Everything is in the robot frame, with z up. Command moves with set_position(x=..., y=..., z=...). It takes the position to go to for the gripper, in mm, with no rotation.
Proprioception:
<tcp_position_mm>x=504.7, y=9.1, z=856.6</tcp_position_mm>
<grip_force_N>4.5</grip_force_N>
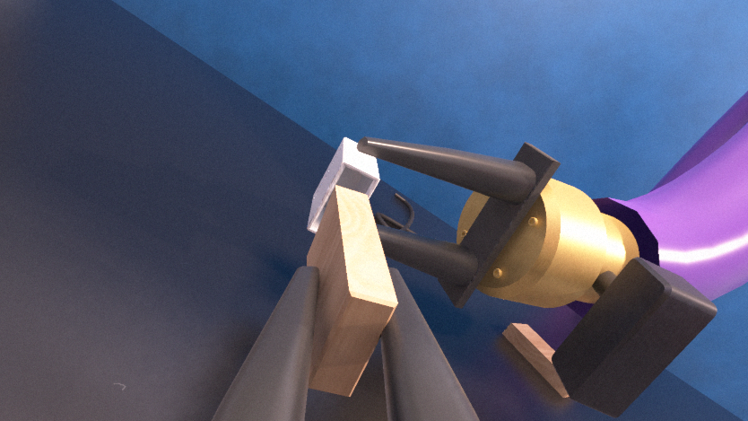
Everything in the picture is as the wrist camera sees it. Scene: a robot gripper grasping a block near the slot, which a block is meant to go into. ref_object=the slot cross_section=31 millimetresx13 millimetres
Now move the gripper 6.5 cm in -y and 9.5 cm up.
set_position(x=504.7, y=-55.9, z=951.6)
